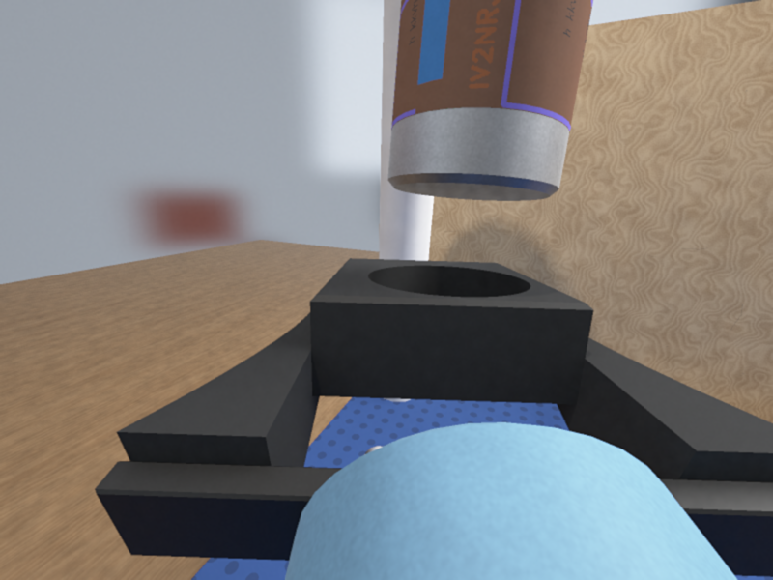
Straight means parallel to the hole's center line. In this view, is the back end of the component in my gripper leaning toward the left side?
No

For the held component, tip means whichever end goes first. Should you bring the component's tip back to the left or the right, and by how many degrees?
The right, 3°

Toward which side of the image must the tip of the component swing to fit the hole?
Right

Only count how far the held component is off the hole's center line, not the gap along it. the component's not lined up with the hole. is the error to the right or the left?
to the right

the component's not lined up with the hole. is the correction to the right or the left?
to the left

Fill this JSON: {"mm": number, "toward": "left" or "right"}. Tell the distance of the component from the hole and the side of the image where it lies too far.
{"mm": 5, "toward": "right"}

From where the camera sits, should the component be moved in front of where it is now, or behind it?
behind

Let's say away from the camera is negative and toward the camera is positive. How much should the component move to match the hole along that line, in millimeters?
-6 mm

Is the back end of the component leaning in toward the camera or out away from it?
away

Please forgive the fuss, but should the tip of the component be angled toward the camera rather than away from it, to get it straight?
No
